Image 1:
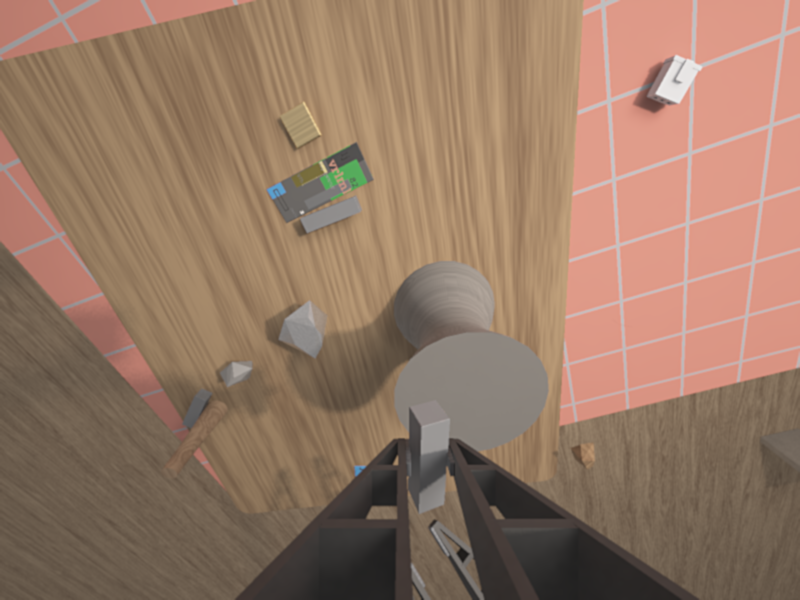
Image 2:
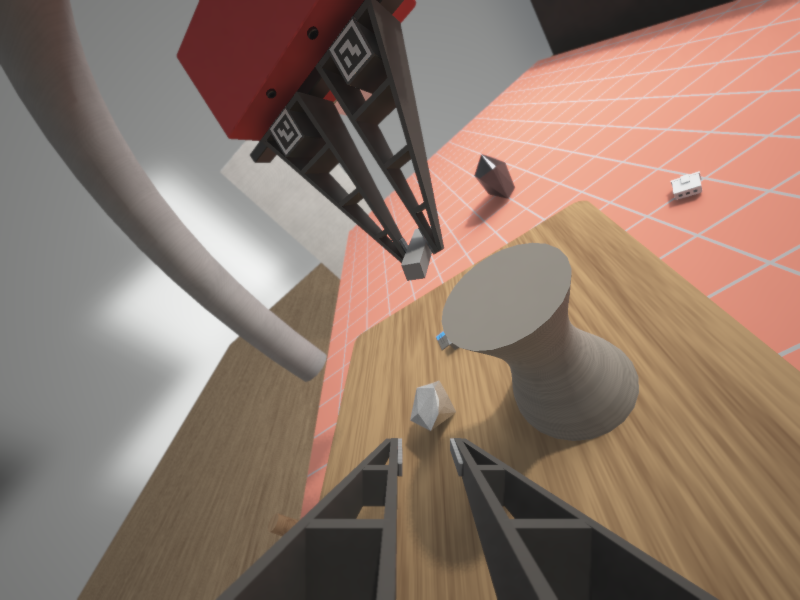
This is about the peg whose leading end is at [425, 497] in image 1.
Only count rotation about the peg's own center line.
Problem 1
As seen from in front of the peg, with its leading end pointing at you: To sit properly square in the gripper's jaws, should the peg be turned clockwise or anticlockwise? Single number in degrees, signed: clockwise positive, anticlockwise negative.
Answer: -21

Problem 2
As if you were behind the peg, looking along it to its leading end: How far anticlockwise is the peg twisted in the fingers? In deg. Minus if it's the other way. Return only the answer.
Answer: +21

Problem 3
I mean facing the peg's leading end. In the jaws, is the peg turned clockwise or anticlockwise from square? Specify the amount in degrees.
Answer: Clockwise, 21 degrees

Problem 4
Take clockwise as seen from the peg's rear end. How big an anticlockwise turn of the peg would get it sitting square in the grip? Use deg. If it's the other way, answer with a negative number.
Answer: -21
